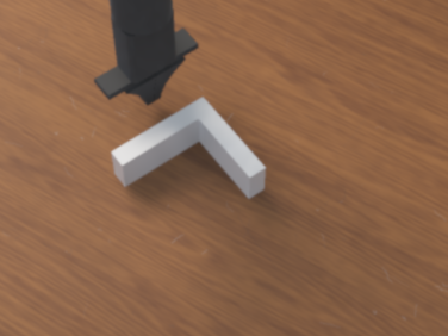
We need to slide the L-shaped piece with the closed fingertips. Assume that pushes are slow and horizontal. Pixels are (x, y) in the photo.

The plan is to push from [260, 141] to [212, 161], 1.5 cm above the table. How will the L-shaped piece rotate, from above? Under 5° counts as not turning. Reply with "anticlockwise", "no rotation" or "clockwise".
clockwise
